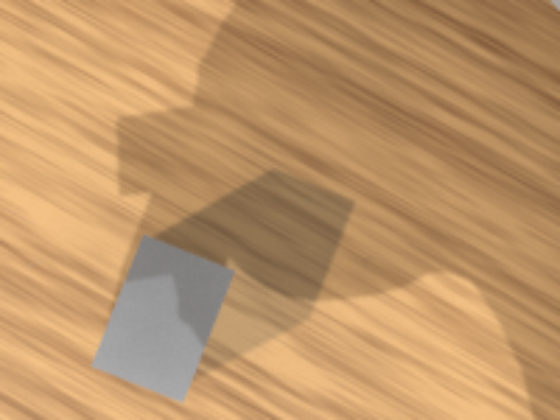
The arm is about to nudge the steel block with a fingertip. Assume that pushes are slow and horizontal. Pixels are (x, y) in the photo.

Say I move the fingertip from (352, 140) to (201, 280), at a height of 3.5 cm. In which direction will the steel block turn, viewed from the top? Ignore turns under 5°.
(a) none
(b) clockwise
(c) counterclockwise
a
